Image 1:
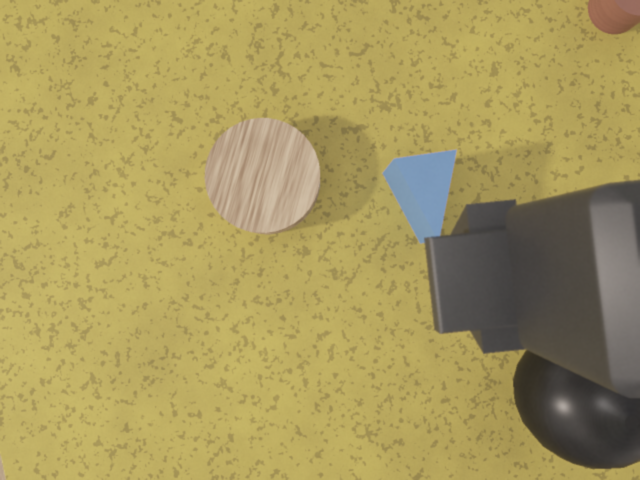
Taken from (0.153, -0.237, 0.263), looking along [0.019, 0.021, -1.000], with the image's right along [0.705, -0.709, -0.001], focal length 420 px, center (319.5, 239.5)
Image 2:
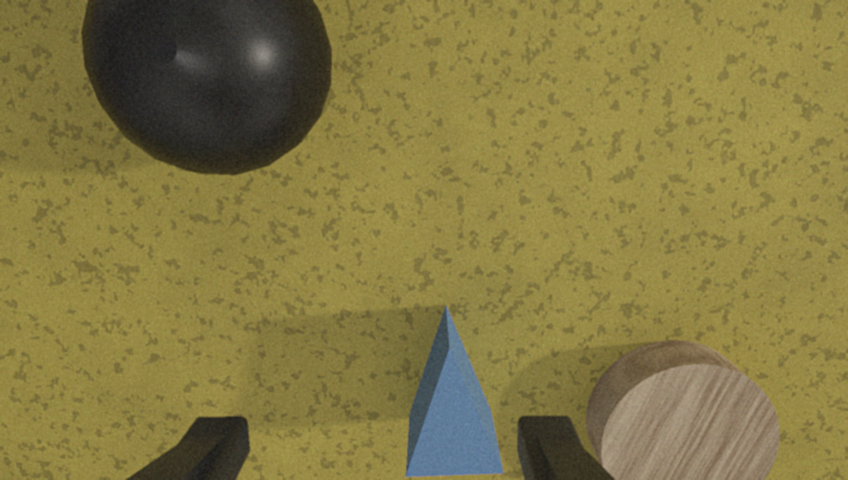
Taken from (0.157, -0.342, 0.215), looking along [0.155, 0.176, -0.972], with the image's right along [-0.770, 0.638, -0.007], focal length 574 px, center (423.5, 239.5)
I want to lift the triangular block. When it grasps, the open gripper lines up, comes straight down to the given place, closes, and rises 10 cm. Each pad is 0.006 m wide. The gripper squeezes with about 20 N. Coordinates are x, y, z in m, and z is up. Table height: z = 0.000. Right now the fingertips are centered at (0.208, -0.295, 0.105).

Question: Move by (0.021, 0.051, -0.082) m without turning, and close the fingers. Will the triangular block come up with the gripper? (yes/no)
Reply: yes

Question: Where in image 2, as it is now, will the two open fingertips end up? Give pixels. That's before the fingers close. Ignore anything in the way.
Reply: (370, 437) and (523, 437)

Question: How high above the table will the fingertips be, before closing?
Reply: 0.023 m

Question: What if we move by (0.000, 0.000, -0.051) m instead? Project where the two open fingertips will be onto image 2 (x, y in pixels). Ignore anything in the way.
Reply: (301, 338) and (491, 337)

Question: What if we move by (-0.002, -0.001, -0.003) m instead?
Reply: (255, 417) and (516, 416)

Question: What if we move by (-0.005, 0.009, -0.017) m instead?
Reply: (310, 409) and (544, 408)

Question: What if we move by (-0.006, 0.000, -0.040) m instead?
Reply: (309, 340) and (513, 340)

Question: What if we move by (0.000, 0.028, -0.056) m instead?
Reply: (363, 395) and (543, 395)

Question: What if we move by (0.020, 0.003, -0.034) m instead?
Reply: (240, 415) and (446, 415)
